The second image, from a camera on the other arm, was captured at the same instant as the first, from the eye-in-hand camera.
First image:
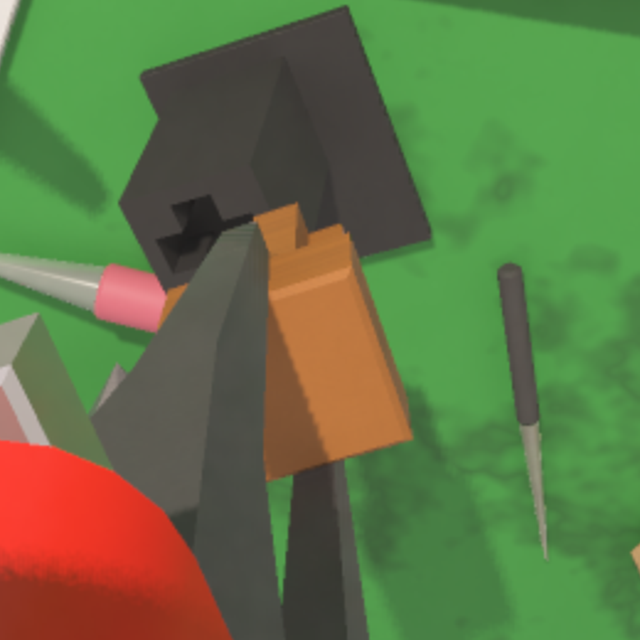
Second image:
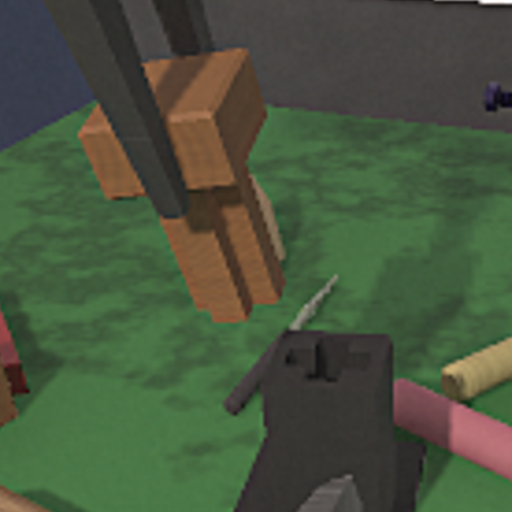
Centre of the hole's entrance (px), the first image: (211, 244)
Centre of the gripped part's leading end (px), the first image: (294, 260)
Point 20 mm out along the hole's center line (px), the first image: (191, 305)
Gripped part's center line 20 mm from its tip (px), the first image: (292, 306)
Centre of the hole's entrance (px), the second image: (328, 359)
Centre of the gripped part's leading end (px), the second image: (241, 296)
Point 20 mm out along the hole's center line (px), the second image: (322, 279)
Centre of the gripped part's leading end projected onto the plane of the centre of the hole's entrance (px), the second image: (249, 355)
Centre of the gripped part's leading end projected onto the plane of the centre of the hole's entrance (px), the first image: (304, 216)
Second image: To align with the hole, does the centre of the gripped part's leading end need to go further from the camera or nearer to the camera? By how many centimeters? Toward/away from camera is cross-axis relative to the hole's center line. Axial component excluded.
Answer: Nearer, 0.45 cm
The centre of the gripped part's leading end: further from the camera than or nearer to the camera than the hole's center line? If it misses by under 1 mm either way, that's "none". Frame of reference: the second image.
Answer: Further
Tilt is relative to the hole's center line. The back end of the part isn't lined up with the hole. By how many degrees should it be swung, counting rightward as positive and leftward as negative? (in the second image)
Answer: +11.7°
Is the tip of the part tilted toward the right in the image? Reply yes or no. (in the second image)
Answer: yes
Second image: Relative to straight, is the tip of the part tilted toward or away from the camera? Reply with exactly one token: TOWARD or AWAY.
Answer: AWAY
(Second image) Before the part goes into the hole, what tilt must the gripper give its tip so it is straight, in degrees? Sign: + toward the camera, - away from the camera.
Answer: +6.2°
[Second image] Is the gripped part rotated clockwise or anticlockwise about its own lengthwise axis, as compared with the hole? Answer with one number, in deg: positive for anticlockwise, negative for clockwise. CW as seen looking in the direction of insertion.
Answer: -1.4
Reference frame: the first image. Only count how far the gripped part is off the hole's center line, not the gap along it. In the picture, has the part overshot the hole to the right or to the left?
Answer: It has overshot to the right.
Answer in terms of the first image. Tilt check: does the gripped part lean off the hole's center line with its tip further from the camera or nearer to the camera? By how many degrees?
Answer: Further, 12.9°
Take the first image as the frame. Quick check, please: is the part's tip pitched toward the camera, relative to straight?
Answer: No
